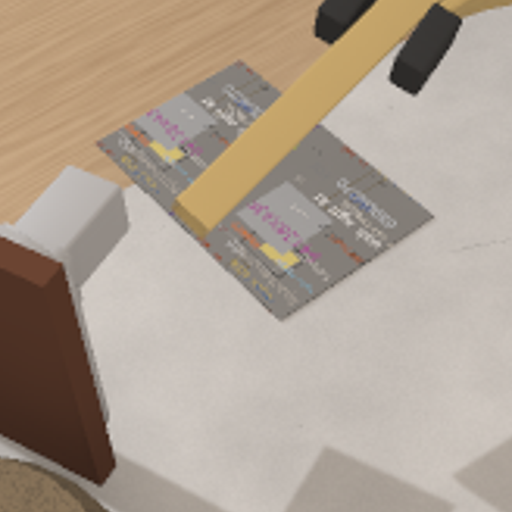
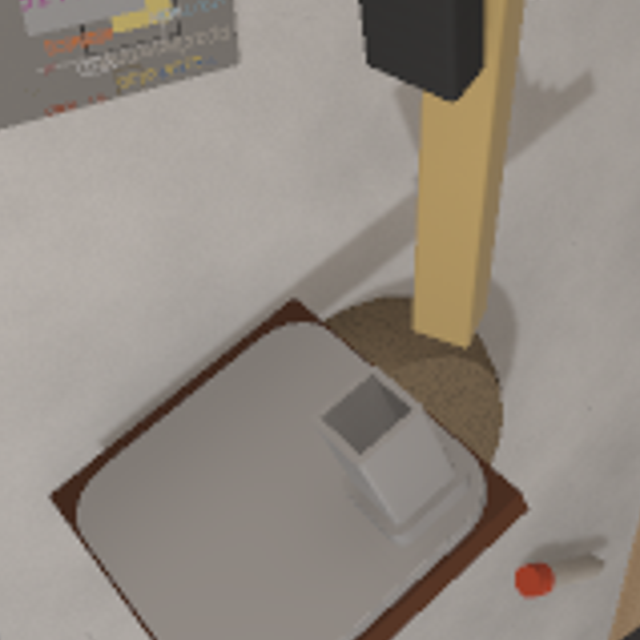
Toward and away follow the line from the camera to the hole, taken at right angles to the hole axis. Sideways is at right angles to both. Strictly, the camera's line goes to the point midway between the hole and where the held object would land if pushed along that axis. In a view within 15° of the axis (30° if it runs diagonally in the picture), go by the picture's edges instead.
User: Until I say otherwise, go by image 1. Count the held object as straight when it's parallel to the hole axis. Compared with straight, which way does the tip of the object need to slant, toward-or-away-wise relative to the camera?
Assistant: Toward the camera
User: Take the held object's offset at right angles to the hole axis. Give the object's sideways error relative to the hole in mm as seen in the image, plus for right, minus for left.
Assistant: +18 mm
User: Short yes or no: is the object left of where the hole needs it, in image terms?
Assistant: No
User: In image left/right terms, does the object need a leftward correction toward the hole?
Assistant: Yes
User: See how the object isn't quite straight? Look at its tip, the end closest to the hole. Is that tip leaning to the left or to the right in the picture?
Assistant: Left
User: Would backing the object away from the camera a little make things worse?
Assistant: No
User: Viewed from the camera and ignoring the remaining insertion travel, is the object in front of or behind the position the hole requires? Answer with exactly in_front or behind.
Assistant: in_front
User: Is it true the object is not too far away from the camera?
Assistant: Yes
